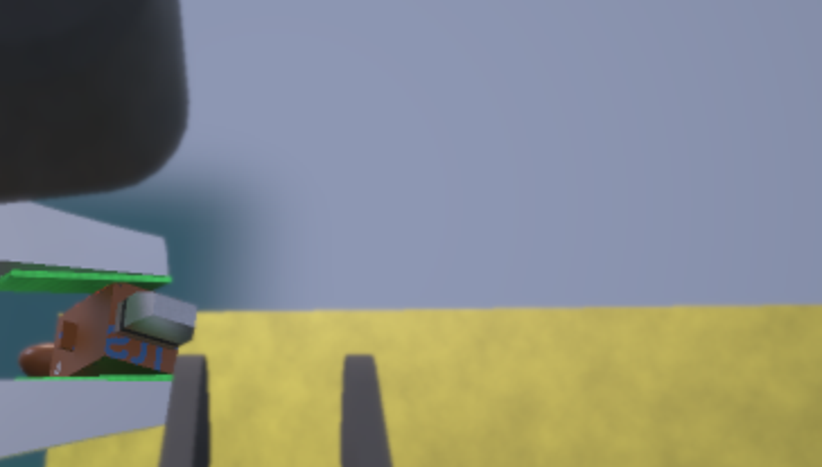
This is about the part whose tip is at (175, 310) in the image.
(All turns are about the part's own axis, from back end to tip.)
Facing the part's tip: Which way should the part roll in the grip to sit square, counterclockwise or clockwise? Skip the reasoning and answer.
Counterclockwise
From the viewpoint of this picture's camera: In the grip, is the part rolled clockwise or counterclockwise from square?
Clockwise
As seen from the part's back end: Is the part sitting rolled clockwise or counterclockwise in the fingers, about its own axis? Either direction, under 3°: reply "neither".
Counterclockwise
